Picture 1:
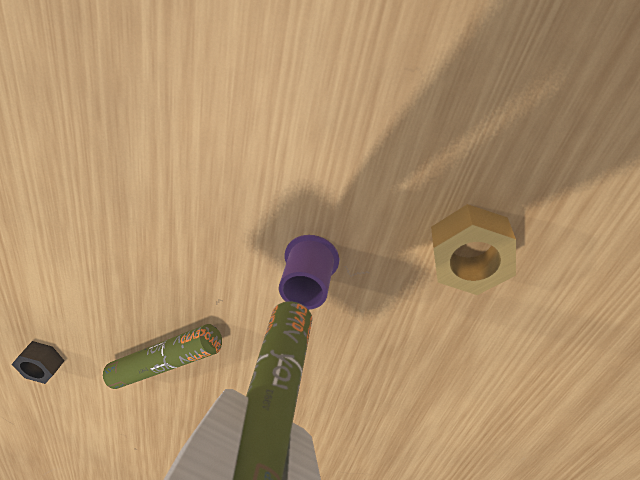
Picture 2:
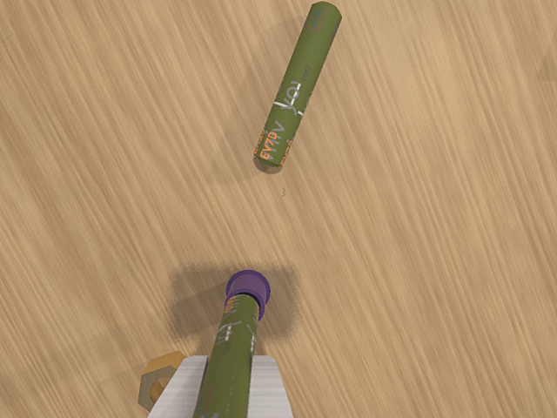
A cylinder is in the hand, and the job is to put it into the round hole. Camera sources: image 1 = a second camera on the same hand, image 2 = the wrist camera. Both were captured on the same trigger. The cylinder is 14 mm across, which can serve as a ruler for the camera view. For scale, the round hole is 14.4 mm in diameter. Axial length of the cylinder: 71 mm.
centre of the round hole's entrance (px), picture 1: [302, 291]
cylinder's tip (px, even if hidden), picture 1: [293, 313]
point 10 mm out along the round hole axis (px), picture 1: [297, 311]
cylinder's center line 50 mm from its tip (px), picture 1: [259, 446]
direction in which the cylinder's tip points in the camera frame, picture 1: [0.12, -0.53, 0.84]
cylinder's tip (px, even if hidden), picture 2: [242, 308]
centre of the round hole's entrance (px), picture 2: [244, 307]
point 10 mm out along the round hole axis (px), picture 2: [242, 317]
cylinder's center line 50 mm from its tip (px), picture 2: [226, 387]
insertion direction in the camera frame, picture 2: [0.00, -0.15, 0.99]
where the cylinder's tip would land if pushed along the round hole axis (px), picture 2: [244, 300]
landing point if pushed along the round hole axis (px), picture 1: [297, 297]

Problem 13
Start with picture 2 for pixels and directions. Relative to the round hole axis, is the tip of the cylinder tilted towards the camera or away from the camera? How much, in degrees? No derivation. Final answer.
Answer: towards, 3 deg

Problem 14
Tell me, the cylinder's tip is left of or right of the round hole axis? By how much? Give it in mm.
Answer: left, 0.9 mm

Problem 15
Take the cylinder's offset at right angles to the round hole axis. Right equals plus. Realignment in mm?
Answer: 0.9 mm

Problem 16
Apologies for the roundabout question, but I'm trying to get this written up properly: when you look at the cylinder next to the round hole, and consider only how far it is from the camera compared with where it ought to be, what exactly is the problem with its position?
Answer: It's too close to the camera

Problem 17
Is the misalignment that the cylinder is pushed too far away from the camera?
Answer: No
